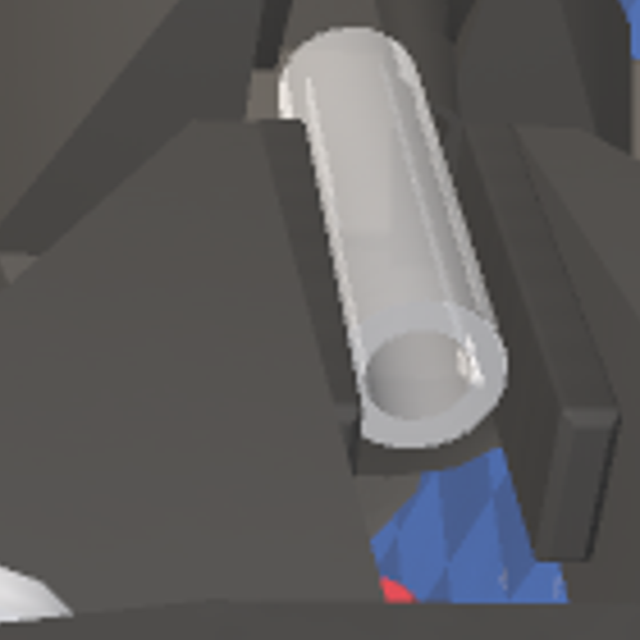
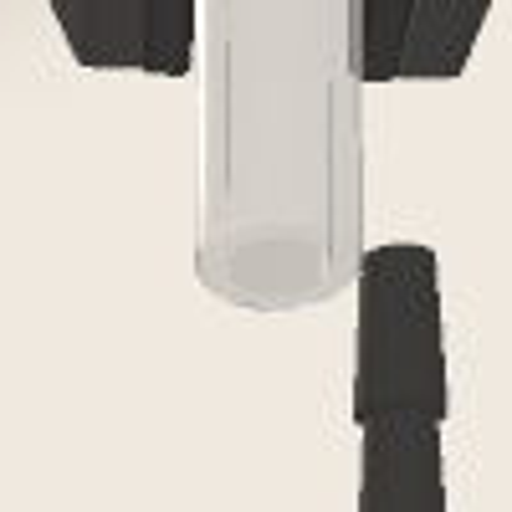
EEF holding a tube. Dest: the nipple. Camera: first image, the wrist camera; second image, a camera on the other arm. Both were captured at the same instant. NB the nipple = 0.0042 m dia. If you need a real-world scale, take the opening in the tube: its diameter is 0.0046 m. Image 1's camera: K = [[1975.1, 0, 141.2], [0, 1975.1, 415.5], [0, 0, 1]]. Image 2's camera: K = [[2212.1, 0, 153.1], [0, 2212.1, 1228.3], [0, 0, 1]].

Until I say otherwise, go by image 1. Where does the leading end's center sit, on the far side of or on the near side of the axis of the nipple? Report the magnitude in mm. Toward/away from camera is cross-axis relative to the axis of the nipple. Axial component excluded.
Near side, 4 mm

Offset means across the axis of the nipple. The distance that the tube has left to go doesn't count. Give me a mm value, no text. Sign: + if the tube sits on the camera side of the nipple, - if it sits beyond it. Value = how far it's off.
4

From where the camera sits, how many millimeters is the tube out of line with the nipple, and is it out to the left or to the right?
4 mm, to the left

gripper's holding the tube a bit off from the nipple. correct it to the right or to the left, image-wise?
to the right

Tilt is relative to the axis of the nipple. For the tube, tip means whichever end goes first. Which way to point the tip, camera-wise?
Toward the camera.

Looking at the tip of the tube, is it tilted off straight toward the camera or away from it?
Away
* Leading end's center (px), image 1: (347, 90)
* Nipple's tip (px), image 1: (430, 129)
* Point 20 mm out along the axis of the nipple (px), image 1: (469, 370)
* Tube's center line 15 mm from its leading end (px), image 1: (381, 227)
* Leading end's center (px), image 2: (278, 267)
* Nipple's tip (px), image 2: (398, 259)
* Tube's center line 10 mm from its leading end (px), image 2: (278, 63)
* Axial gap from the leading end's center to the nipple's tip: 1 mm
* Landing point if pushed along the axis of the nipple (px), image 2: (278, 287)
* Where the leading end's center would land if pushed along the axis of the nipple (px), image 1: (346, 81)
